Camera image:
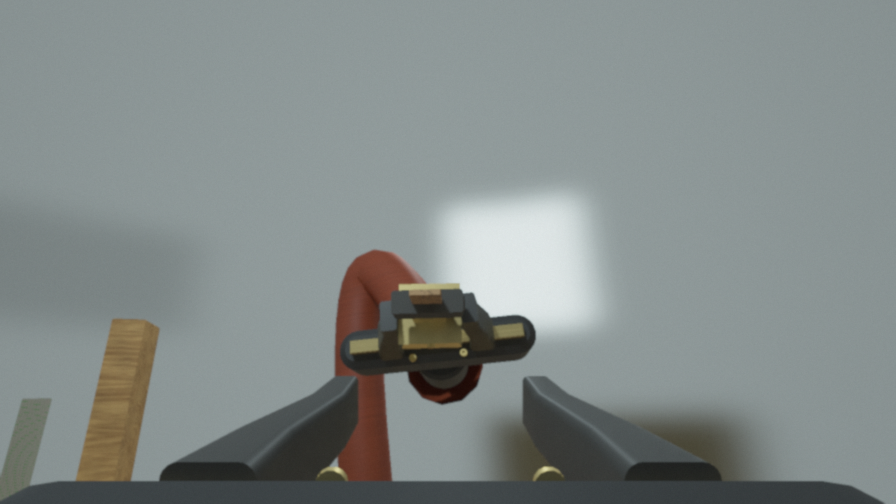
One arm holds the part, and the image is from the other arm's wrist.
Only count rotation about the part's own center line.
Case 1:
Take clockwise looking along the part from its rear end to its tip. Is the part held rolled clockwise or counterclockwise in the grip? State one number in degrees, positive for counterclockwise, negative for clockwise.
4

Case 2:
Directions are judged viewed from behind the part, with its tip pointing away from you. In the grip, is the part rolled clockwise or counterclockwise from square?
counterclockwise

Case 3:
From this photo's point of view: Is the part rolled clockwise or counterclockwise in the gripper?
clockwise
